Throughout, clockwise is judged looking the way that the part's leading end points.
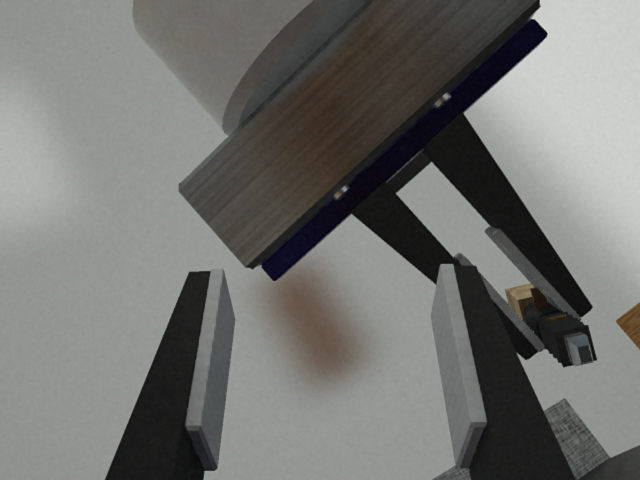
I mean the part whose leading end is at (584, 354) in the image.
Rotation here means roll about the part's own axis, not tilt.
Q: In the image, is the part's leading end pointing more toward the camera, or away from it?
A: toward
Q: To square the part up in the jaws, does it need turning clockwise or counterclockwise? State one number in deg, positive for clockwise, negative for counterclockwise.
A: 27
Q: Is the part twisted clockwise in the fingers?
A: no
